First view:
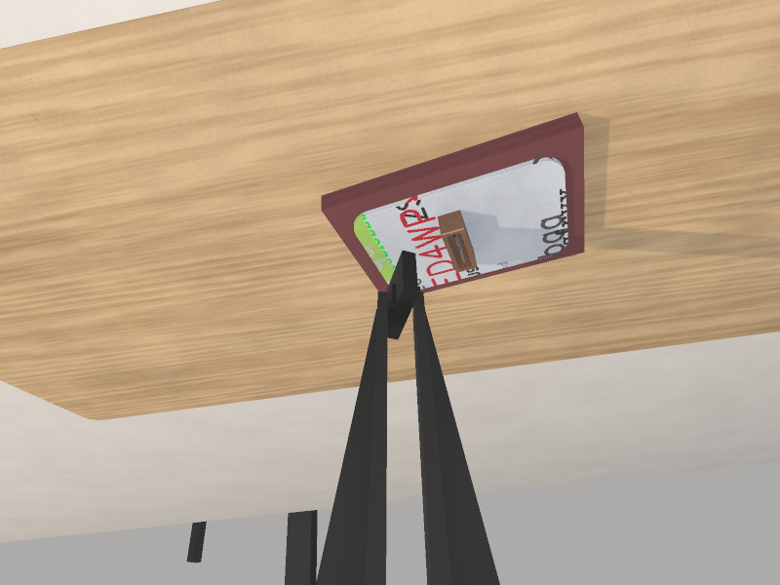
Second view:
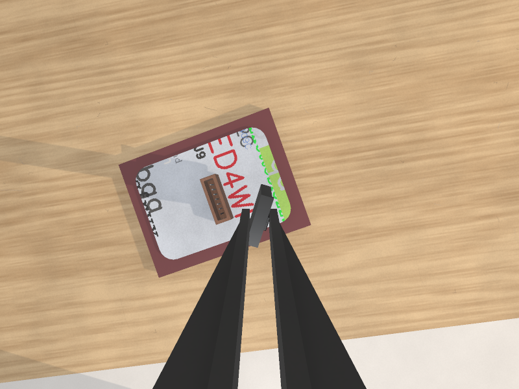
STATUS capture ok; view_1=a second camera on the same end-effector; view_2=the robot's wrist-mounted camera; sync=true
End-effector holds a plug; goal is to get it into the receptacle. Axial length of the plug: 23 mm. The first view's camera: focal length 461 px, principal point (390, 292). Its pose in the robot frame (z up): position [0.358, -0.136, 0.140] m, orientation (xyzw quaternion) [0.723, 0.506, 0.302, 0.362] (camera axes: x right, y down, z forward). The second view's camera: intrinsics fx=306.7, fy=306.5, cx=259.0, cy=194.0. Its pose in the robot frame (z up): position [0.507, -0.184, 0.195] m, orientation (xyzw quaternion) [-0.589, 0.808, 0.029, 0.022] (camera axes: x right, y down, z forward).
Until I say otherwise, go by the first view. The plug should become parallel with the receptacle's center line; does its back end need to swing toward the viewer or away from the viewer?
away

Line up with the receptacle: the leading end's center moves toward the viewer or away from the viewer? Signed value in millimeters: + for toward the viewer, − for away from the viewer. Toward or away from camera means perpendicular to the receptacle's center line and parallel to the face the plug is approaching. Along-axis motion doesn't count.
-7.3

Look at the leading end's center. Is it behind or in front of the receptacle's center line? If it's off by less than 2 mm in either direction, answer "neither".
in front

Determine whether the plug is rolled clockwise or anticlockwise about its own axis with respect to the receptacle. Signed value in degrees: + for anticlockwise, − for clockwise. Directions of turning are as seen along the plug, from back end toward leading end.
-37

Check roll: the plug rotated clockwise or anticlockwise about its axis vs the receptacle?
clockwise

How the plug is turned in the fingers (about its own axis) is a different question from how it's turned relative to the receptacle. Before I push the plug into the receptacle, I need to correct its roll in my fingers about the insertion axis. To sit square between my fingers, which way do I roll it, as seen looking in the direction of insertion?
Counterclockwise

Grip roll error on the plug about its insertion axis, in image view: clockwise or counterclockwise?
clockwise

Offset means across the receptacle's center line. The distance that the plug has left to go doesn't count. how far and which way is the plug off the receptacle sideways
25.5 mm left

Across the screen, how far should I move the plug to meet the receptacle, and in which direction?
25.5 mm to the right
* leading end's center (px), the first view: (399, 275)
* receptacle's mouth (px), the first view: (460, 252)
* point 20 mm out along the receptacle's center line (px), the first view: (468, 292)
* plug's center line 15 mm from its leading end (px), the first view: (400, 300)
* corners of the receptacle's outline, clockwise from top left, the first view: (446, 236), (460, 232), (472, 266), (459, 270)
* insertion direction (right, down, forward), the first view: [-0.07, -0.83, 0.56]
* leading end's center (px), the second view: (259, 206)
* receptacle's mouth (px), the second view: (215, 199)
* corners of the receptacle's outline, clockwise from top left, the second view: (203, 181), (212, 177), (227, 217), (217, 220)
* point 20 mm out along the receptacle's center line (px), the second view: (206, 200)
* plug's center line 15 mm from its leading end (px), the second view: (259, 216)
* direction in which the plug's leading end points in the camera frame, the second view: [0.00, -0.28, 0.96]
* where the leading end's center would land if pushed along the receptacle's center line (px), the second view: (260, 204)
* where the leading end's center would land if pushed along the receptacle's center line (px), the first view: (397, 251)

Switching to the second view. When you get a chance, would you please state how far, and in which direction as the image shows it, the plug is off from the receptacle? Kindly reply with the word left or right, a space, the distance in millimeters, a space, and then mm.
right 26.3 mm
